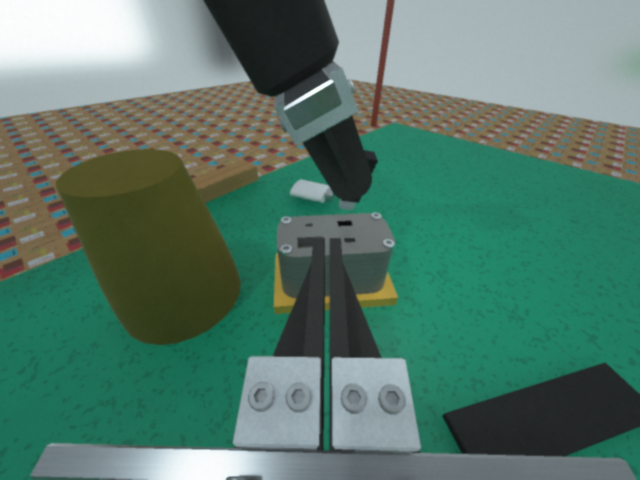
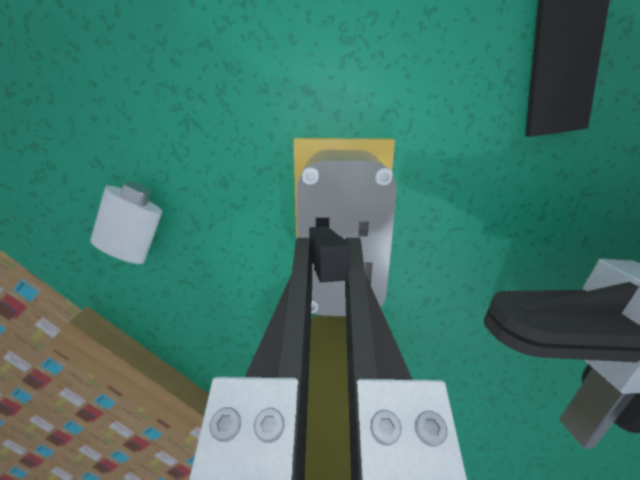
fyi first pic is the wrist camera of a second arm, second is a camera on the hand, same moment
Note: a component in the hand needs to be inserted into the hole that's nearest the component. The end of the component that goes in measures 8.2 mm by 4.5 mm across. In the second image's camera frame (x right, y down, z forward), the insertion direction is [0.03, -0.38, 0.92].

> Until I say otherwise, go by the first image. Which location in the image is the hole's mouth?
[344, 223]
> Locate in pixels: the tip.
[345, 206]
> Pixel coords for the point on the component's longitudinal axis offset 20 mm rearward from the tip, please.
[356, 181]
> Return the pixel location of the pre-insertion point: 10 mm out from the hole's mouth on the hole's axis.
[346, 210]
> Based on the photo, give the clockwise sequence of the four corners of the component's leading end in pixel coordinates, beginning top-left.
[339, 203], [351, 205], [352, 209], [340, 208]
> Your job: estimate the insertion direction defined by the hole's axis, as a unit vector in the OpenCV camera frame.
[-0.01, 0.77, 0.64]
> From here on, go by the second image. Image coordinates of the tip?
[316, 238]
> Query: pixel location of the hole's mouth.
[322, 228]
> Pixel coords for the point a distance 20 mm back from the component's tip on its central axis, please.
[325, 250]
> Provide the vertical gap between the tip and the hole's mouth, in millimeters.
11
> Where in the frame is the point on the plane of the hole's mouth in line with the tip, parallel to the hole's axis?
[317, 228]
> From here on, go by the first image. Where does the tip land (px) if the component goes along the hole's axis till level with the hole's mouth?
[344, 221]
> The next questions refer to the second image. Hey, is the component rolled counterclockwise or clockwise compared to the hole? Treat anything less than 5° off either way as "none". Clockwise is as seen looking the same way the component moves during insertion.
none
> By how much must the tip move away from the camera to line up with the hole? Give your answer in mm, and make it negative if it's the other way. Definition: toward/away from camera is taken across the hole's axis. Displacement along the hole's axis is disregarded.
0
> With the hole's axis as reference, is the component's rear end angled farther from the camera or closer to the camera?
Closer
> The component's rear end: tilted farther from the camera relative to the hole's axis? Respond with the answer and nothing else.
No
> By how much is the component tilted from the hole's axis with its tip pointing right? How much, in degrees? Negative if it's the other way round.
-9.1
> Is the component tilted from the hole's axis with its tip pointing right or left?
Left
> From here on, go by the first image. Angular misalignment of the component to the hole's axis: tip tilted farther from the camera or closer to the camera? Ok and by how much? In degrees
7.4° farther
